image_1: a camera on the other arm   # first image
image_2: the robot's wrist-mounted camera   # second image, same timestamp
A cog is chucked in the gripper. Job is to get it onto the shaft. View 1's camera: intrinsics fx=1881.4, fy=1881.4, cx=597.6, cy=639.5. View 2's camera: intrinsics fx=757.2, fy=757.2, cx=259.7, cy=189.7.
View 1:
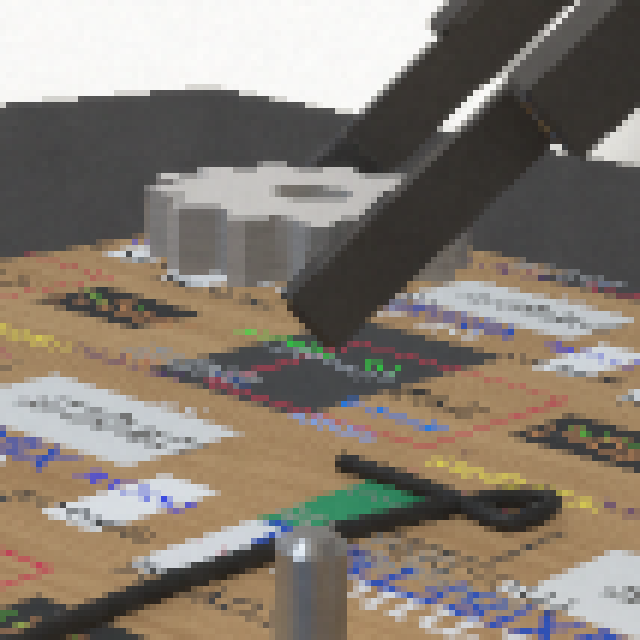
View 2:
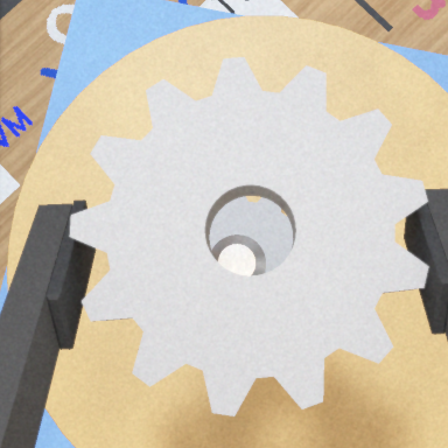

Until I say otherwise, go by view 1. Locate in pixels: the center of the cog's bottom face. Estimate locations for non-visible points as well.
[310, 256]
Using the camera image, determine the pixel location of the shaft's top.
[312, 533]
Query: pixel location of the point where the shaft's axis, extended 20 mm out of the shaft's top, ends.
[314, 402]
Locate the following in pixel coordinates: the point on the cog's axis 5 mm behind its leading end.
[311, 220]
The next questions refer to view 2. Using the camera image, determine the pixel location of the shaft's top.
[236, 262]
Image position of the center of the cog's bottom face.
[251, 237]
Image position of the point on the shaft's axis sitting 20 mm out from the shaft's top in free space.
[233, 254]
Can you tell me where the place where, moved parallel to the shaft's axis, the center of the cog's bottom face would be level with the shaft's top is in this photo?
[253, 259]
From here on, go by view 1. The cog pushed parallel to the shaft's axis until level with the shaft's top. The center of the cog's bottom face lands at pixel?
[306, 525]
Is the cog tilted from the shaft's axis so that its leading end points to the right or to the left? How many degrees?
0°
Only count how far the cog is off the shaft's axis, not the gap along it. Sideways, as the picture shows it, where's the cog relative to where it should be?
Too far left
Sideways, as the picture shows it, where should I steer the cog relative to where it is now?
Further right
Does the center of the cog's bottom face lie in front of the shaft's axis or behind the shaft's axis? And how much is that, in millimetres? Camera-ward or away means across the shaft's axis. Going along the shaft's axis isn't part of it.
3 mm behind
